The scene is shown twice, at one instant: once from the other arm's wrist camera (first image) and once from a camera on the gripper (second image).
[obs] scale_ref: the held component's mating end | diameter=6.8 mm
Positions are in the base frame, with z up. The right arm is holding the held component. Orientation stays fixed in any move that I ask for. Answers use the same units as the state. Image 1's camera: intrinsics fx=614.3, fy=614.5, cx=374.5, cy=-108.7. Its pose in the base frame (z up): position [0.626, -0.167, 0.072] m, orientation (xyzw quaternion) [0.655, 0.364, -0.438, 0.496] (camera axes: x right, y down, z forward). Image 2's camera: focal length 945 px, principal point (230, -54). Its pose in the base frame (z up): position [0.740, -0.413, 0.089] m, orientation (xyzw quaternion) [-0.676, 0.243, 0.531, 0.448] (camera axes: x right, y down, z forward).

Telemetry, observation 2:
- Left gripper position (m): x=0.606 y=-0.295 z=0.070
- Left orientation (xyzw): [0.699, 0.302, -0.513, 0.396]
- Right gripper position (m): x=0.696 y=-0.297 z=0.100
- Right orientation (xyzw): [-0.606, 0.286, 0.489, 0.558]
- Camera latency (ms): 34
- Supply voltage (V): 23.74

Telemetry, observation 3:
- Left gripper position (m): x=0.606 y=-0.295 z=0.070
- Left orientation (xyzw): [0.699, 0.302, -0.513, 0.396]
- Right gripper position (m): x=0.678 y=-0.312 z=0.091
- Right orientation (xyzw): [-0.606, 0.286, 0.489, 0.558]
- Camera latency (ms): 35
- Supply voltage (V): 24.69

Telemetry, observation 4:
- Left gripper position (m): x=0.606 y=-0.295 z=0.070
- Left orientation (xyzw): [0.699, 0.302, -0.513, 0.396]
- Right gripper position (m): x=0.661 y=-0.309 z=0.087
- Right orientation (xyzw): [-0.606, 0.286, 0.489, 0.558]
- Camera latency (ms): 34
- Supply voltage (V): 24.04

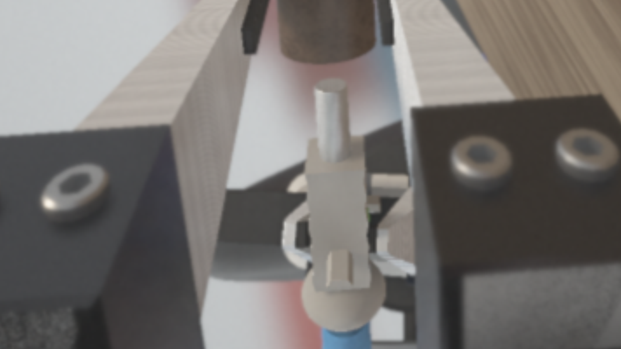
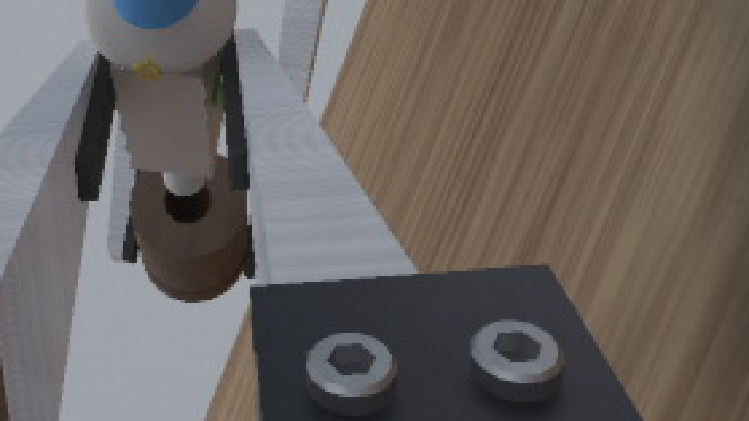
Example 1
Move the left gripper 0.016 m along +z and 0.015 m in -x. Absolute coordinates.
x=0.591 y=-0.295 z=0.086

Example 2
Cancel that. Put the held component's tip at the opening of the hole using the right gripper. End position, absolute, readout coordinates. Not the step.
x=0.653 y=-0.306 z=0.085

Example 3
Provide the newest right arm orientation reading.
[-0.606, 0.286, 0.489, 0.558]
